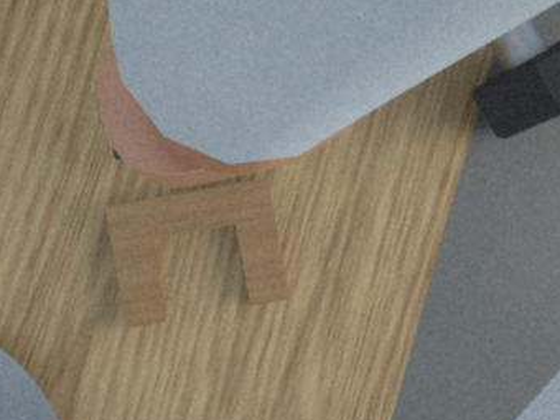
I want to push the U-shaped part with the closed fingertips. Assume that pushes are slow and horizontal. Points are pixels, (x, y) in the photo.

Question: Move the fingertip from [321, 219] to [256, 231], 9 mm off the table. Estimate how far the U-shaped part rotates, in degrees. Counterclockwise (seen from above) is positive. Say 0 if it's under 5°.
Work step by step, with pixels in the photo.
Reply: In the photo, it goes mostly left.
The center of mass is at [195, 241].
The push's line passes through the center of mass.
Pushing left, through the center of mass, slides it with almost no turn.
Answer: 0
